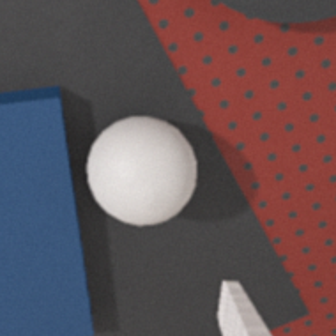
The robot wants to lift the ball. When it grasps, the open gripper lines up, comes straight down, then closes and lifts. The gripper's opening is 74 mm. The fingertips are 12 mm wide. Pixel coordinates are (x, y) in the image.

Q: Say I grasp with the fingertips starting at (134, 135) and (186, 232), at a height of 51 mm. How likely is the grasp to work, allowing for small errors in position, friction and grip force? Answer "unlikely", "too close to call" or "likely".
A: too close to call
